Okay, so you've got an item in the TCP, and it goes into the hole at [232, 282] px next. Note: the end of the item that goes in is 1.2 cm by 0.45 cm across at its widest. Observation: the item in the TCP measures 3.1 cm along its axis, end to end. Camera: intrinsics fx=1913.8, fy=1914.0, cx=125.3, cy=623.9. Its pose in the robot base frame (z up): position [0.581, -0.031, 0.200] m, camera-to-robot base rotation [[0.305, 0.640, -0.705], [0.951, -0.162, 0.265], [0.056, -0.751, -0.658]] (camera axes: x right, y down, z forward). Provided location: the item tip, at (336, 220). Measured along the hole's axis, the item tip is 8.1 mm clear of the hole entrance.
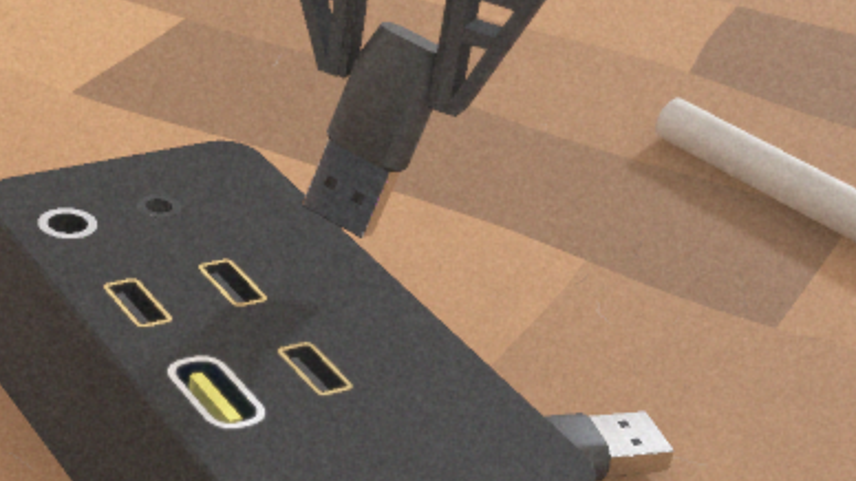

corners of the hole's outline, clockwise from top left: (201, 266), (227, 261), (263, 298), (237, 304)
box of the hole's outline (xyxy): [201, 261, 263, 304]
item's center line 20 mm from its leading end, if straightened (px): (353, 106)
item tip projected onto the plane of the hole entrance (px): (330, 263)
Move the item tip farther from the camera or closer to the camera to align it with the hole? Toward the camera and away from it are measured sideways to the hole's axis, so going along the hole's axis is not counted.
closer
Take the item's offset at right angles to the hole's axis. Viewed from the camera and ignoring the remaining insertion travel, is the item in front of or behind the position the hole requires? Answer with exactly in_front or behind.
behind
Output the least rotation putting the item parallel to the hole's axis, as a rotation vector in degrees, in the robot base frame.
[17, 2, 0]
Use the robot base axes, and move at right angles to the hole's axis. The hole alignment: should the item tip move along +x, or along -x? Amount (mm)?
2.0 mm +x
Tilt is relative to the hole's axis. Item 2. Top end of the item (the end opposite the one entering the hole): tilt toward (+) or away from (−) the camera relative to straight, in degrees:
-10°
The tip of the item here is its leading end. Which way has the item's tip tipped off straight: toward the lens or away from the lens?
Toward the lens, by 10°.
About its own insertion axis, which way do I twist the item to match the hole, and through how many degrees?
Clockwise, through 29 degrees.
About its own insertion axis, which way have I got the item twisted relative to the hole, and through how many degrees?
Counterclockwise, through 29 degrees.
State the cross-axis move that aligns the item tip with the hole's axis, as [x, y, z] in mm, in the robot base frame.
[2.0, -18.1, 0.0]
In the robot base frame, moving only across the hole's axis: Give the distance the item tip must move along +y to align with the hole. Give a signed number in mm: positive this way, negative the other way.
-18.1
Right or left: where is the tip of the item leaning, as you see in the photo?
left
